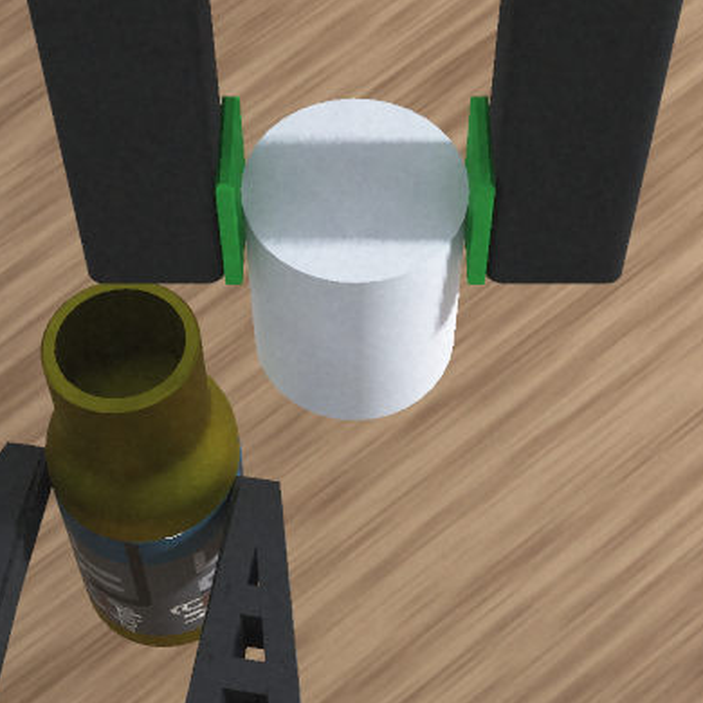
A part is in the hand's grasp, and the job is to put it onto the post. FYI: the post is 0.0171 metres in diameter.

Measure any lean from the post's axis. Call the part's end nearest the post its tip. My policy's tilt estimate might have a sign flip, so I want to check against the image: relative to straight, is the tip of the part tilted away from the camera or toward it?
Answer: The tip is tilted away from the camera.
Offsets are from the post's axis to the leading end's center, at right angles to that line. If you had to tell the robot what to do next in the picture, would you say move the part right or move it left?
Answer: I'd say move it left.
